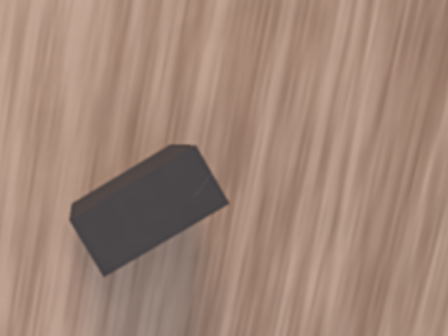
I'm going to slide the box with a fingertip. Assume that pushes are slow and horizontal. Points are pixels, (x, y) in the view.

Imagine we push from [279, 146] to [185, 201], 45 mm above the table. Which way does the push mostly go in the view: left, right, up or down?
left

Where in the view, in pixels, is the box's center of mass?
[140, 203]

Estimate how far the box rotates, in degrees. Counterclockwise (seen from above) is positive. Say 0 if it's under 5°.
-17
